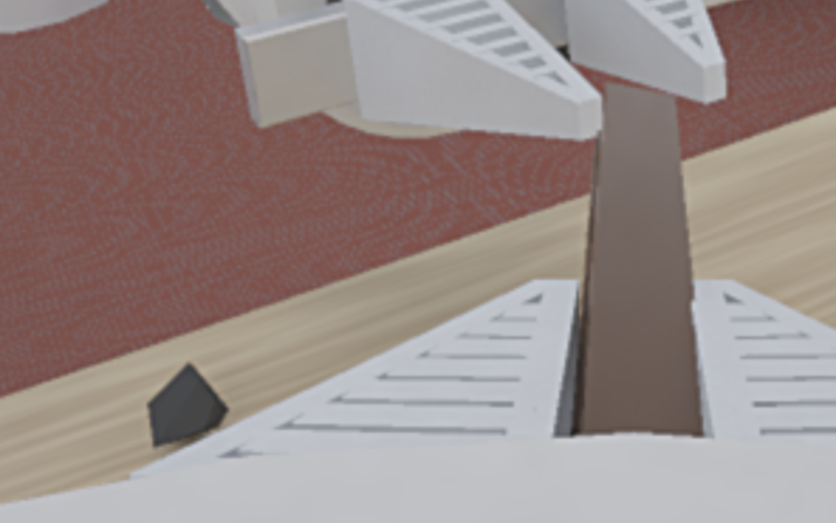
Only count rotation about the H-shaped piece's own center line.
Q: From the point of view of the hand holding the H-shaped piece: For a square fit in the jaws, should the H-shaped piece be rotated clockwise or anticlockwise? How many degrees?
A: 11° anticlockwise
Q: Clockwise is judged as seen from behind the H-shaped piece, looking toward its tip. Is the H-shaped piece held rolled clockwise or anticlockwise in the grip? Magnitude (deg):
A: 11° clockwise
